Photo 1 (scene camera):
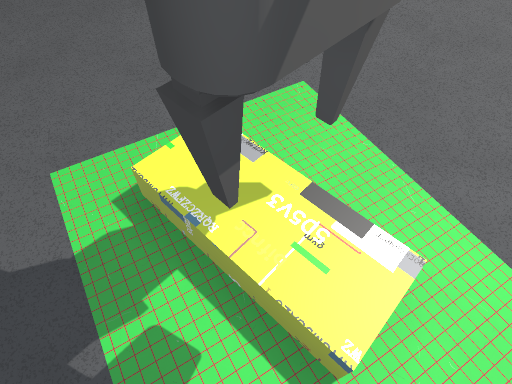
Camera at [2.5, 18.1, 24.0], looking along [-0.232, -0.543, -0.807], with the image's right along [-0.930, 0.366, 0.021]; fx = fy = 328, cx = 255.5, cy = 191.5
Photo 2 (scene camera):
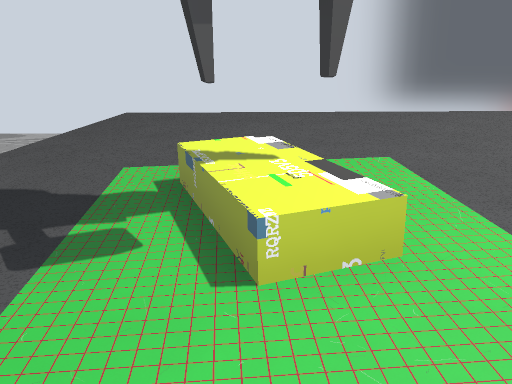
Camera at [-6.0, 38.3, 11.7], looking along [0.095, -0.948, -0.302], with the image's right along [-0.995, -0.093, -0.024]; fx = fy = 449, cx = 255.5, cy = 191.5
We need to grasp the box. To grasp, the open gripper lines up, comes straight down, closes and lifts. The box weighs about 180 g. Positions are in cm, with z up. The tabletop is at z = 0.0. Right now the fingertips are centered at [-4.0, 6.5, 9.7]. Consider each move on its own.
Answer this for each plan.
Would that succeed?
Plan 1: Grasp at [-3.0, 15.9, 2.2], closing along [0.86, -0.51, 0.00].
No.
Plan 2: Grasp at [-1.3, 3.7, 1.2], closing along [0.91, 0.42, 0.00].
No.
